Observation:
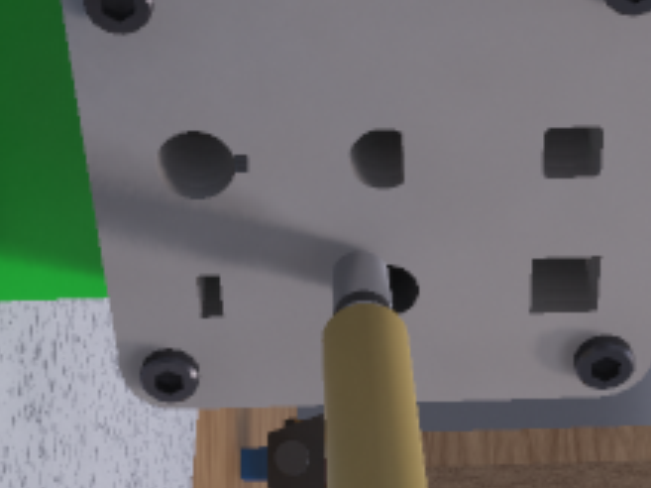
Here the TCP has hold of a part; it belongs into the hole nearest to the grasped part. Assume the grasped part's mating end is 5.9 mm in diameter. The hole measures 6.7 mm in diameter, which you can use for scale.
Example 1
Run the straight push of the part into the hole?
Not yet. Swing the part's tail end 4° away from the camera, pivoting on its tip. Shift the part 2.8 mm right and 2.8 mm away from the camera. Then guide it straight in.

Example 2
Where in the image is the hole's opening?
(387, 291)

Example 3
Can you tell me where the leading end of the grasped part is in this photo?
(359, 274)

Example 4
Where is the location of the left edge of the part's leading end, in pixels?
(331, 275)

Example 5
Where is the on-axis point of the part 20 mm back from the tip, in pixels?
(369, 389)

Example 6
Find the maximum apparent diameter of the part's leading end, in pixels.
57

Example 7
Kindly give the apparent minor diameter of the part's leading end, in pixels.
48

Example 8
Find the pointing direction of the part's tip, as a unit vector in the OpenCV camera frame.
[-0.03, -0.52, 0.85]

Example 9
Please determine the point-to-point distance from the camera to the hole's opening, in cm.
15.7 cm

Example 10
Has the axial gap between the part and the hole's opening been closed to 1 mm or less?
Yes

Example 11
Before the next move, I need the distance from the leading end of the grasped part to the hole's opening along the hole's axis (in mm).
0.7

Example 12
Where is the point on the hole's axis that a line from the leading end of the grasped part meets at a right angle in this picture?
(387, 294)

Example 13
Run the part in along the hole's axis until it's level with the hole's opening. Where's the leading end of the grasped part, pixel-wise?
(359, 270)
